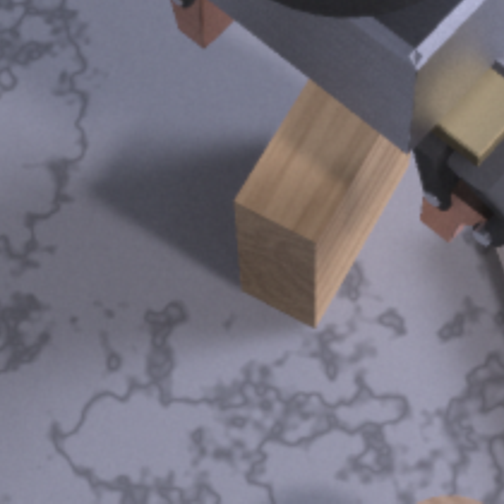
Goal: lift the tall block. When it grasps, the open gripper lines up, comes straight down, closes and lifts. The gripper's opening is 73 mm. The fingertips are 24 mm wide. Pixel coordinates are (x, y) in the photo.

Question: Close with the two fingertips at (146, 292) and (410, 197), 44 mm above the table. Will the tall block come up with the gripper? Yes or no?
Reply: No
